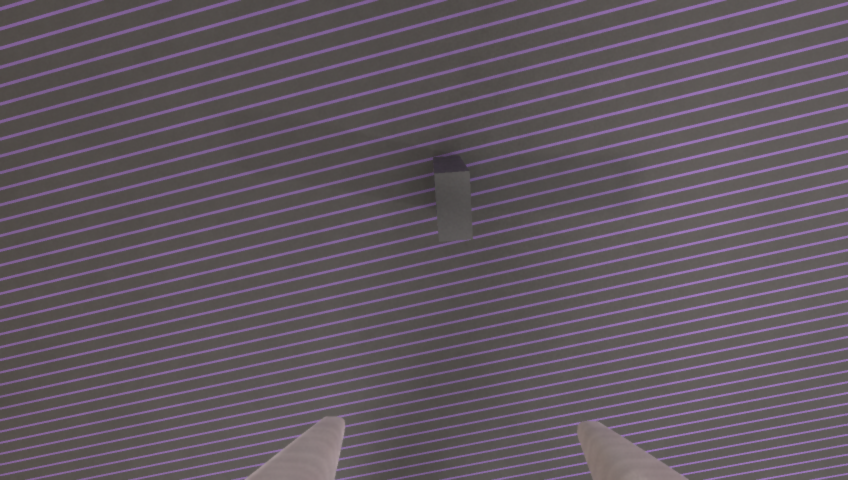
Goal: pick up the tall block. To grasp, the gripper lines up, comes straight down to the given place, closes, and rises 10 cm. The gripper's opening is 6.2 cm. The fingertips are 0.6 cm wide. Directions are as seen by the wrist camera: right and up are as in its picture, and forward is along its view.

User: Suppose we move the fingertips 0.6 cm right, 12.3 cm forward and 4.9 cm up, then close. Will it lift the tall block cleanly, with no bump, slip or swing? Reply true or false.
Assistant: false

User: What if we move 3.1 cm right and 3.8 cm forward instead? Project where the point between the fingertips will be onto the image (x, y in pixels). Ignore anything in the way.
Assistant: (539, 380)

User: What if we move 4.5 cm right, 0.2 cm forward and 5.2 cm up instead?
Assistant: (626, 233)
